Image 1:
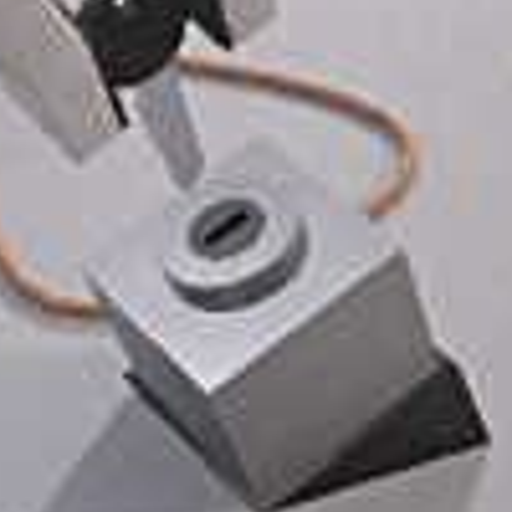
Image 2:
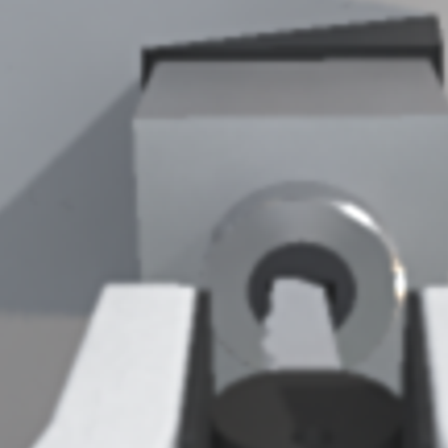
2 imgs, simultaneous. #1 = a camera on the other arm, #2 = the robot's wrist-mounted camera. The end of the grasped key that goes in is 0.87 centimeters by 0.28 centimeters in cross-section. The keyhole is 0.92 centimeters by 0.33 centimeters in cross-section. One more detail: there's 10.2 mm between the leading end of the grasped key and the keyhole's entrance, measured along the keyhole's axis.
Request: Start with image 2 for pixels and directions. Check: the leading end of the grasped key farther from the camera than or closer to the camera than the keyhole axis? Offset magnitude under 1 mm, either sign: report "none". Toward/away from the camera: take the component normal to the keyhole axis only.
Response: Closer
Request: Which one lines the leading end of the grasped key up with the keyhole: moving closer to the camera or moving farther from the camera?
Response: Farther
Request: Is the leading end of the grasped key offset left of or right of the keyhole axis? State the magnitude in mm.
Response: 2.0 mm left
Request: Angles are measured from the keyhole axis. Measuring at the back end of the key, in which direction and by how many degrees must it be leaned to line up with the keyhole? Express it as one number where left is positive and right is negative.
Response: +3.2°
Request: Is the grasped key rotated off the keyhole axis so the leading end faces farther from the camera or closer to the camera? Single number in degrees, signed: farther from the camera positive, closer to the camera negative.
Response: -0.3
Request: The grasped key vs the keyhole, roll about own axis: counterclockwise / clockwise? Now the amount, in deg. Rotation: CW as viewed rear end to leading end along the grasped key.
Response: 0.6° clockwise
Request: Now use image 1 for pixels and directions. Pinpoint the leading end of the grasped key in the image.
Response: (186, 185)
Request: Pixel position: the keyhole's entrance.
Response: (225, 228)
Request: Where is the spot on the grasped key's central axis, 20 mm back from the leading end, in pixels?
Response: (156, 100)
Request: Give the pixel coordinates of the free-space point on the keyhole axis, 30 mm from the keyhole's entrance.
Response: (175, 108)
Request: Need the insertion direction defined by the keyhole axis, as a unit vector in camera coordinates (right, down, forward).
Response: [0.38, 0.57, 0.73]
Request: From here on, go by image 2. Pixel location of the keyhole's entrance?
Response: (301, 292)
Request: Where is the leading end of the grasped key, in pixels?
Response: (285, 290)
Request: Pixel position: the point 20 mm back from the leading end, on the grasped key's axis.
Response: (296, 359)
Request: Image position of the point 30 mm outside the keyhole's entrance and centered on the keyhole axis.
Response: (305, 393)
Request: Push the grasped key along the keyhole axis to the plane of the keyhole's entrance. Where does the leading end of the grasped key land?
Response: (285, 261)
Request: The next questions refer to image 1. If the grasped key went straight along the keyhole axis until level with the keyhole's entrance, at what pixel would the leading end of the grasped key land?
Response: (202, 223)
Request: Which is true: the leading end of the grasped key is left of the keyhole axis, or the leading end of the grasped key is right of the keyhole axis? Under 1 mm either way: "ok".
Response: Left
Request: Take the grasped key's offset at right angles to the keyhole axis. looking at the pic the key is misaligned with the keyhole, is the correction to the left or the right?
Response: to the right
